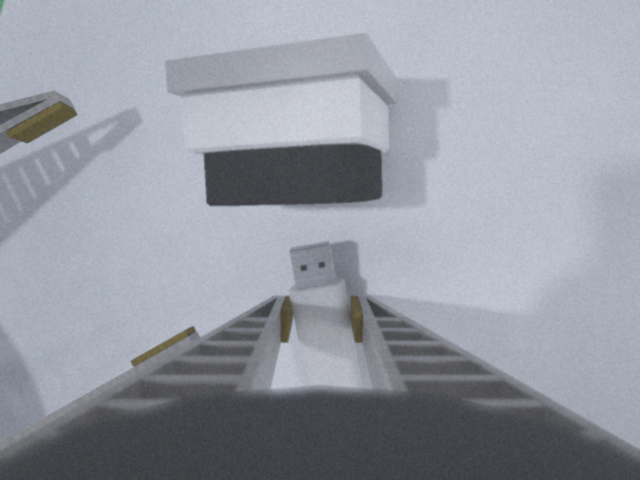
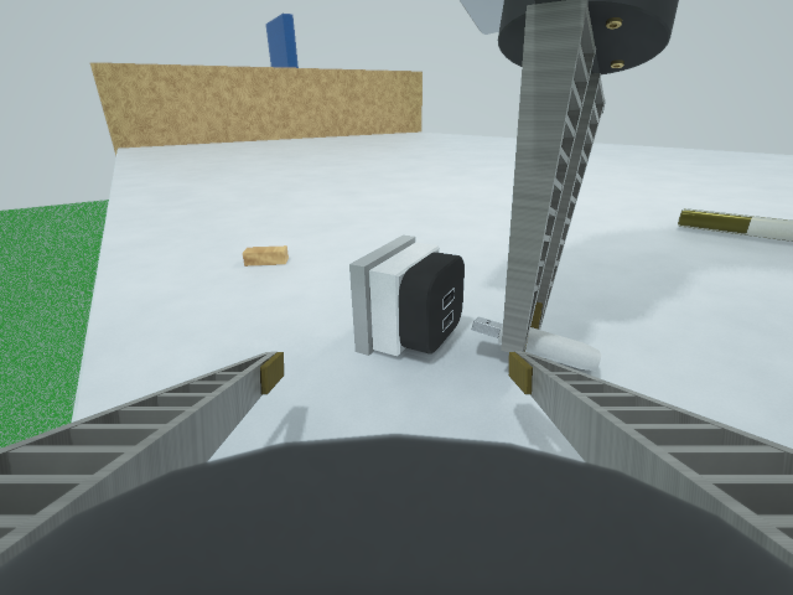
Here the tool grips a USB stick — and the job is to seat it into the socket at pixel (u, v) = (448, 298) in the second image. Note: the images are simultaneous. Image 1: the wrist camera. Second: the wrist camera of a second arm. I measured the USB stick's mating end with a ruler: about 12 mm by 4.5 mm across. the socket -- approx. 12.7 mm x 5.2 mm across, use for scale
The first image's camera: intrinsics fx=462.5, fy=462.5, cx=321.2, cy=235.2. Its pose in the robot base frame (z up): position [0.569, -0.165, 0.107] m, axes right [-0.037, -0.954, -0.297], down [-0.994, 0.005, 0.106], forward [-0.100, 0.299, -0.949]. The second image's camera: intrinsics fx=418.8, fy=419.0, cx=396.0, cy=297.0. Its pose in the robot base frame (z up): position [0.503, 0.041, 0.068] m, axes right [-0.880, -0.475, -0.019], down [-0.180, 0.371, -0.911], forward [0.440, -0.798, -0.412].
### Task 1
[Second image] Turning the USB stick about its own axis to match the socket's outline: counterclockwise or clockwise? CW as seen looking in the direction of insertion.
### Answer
counterclockwise

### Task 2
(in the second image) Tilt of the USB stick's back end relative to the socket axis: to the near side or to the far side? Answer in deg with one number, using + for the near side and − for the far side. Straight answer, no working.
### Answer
-9

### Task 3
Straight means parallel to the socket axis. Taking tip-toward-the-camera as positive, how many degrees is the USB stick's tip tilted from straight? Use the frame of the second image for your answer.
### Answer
9 degrees

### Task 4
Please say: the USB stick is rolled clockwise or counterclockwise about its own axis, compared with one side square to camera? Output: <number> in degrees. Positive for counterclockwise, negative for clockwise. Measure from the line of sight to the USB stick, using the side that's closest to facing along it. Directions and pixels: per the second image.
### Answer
+12

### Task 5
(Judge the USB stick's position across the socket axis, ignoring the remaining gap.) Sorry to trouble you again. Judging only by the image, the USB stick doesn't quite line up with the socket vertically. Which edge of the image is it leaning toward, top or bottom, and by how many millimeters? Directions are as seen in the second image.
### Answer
Bottom, 8.4 mm

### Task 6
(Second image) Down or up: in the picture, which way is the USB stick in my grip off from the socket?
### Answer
down

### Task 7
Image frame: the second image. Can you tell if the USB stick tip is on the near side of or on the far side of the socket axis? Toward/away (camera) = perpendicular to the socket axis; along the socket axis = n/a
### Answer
far side

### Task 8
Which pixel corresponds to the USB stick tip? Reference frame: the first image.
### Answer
[309, 245]

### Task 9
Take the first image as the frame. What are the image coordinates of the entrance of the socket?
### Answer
[298, 202]

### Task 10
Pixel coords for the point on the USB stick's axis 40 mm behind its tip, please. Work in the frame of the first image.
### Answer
[331, 369]

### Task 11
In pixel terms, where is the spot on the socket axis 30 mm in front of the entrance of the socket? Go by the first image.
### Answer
[303, 311]

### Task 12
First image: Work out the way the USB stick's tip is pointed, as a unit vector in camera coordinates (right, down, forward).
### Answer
[-0.17, -0.96, -0.21]

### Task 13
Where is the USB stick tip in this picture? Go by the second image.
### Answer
[474, 323]

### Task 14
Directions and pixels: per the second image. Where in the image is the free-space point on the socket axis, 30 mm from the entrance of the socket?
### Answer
[515, 311]

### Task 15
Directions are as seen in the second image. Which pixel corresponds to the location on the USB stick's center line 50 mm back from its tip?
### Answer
[592, 358]

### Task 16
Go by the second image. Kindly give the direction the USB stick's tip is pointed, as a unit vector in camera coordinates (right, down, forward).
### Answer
[-0.91, -0.28, 0.30]

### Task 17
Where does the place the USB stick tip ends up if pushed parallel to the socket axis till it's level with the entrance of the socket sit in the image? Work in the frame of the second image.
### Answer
[447, 317]

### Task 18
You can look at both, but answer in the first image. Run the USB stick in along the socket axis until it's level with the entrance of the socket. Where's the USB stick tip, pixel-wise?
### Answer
[307, 201]
